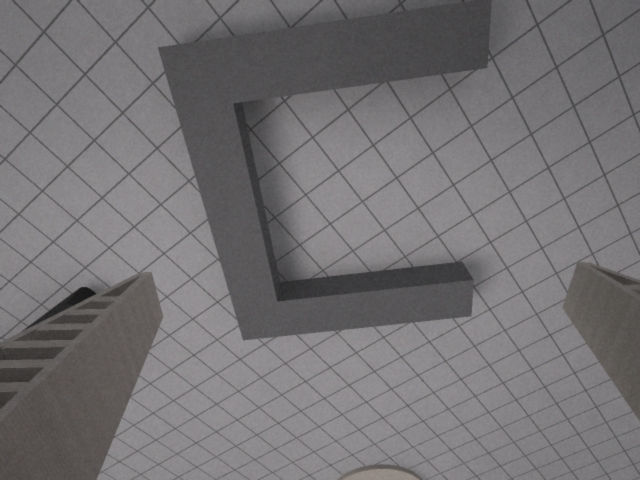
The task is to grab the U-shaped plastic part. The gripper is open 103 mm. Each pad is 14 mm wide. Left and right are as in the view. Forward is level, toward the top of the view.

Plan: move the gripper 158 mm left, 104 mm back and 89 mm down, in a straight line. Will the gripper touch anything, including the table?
No
